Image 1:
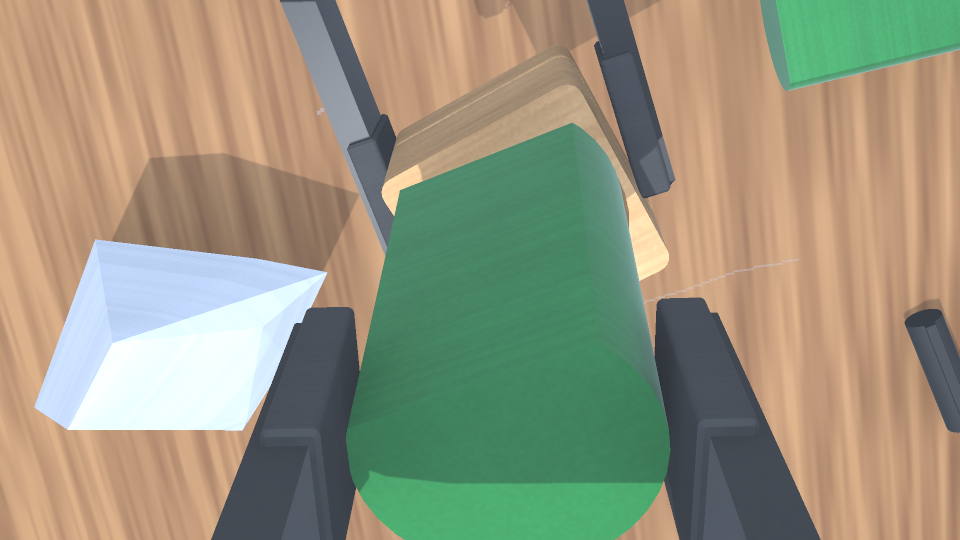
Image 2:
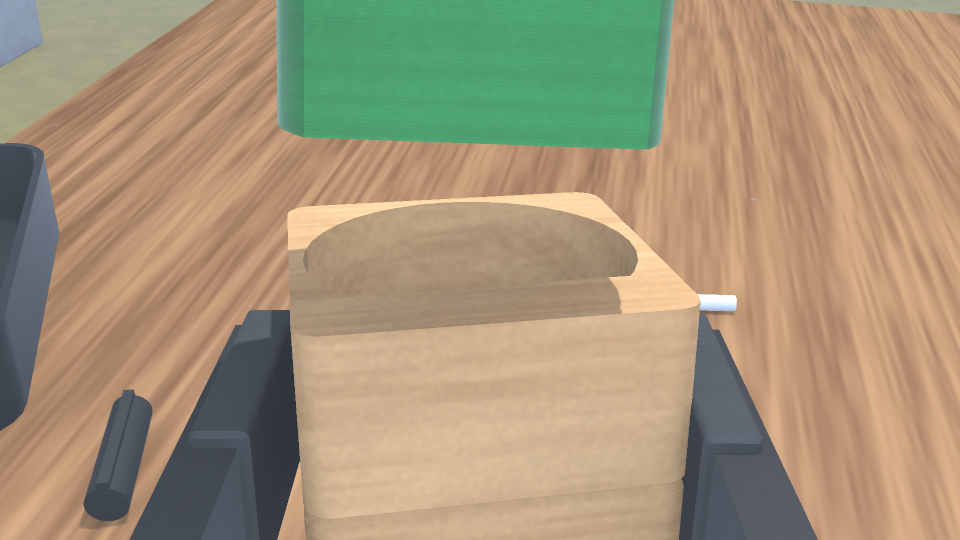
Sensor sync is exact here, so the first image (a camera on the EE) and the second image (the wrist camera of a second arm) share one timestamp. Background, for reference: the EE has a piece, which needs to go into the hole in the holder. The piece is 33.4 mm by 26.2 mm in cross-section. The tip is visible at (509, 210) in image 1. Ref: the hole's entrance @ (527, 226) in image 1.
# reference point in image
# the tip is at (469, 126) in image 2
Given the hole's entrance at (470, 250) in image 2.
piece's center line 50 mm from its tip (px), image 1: (507, 427)
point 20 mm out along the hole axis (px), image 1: (531, 278)
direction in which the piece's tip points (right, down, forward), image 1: [0.03, -0.51, 0.86]
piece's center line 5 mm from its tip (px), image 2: (472, 68)
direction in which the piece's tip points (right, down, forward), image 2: [-0.05, 0.96, 0.28]
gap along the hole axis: 15.1 mm
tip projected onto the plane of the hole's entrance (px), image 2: (470, 284)
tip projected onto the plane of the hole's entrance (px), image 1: (508, 175)

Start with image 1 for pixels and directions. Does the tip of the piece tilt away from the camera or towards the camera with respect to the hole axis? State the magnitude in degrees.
towards, 5°

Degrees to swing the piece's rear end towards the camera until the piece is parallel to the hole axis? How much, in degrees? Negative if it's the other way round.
5

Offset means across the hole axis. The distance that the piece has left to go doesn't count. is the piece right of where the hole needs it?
no

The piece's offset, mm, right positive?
-2.6 mm

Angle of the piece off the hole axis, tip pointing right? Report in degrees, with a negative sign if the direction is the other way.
1

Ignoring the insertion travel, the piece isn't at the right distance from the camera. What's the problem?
It's too close to the camera.

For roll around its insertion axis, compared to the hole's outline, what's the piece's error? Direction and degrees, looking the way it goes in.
Clockwise 6°

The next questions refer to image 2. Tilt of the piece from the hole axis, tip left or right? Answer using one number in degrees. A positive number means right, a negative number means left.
-3
